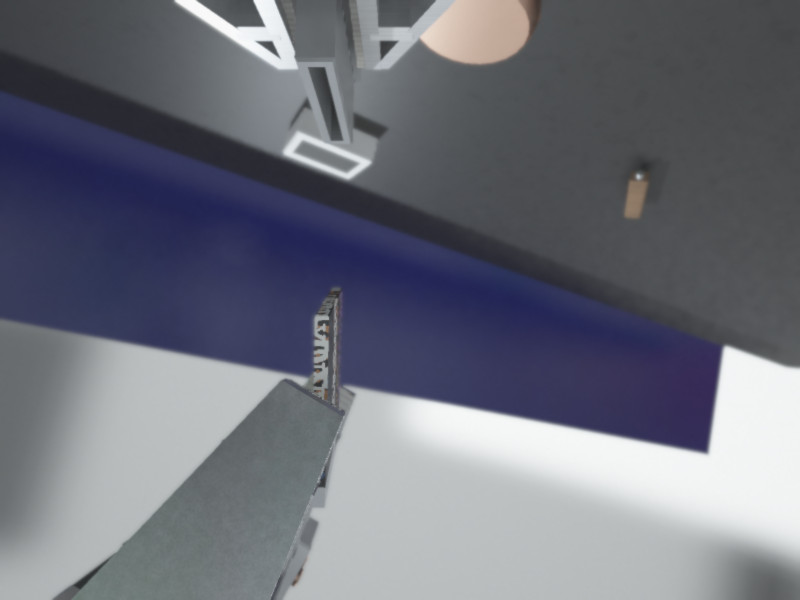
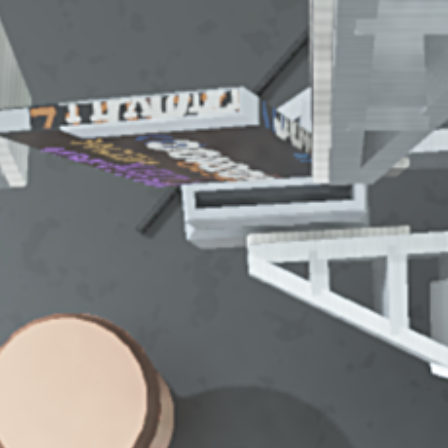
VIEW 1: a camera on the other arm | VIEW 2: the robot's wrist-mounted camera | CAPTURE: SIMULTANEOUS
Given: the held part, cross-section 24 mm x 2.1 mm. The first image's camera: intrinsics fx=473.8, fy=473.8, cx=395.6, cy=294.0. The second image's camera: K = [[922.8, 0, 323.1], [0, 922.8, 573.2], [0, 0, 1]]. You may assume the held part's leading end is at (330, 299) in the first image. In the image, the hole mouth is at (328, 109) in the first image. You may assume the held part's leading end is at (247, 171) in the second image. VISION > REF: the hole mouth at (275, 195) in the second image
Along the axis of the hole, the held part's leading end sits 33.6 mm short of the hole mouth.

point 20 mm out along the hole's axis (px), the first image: (325, 218)
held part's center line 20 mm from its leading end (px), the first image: (328, 407)
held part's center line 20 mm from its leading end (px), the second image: (172, 138)
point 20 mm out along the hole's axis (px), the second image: (272, 178)
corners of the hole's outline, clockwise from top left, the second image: (193, 190), (355, 181), (355, 200), (195, 209)
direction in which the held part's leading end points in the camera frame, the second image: [0.29, -0.24, 0.93]
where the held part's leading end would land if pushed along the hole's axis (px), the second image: (257, 202)
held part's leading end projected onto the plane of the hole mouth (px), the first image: (335, 117)

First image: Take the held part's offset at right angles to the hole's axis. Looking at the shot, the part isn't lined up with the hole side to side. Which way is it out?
Right

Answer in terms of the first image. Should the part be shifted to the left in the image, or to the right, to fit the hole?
It should be shifted to the left.

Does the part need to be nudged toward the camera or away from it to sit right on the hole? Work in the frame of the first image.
Toward it

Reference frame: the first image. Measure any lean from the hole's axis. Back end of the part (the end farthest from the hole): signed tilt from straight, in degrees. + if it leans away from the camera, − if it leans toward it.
19°

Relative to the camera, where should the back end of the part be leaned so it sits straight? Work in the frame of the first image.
Toward the camera

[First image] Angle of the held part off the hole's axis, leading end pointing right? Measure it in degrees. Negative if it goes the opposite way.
0

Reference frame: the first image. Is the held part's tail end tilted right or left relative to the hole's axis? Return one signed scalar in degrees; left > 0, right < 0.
0
